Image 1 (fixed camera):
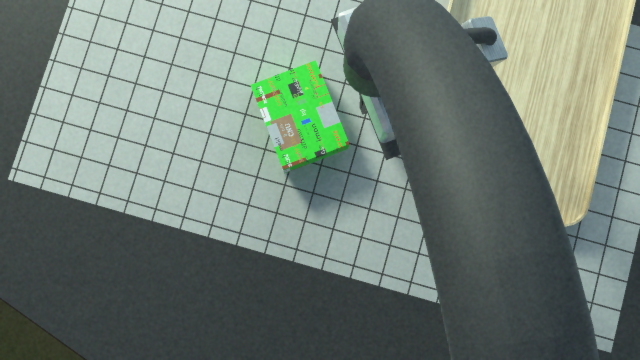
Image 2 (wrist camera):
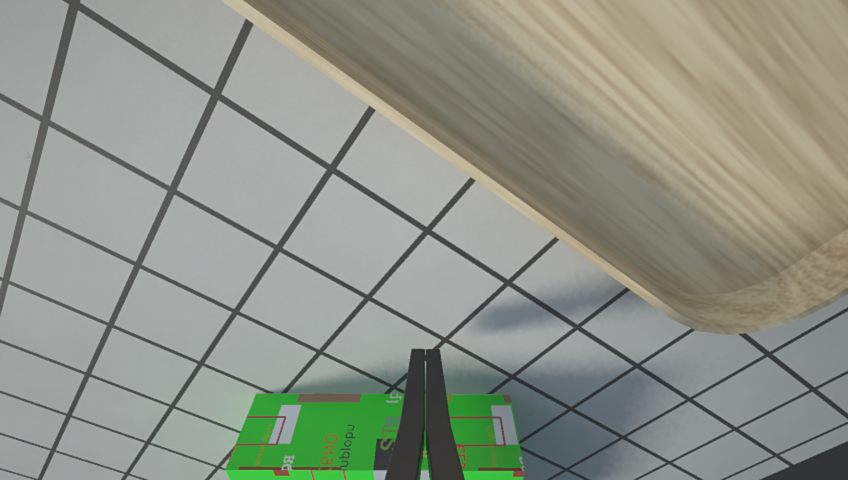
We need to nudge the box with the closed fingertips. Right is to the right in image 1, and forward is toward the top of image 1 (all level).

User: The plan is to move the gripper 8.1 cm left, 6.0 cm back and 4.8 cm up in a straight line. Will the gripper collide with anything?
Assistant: Yes.
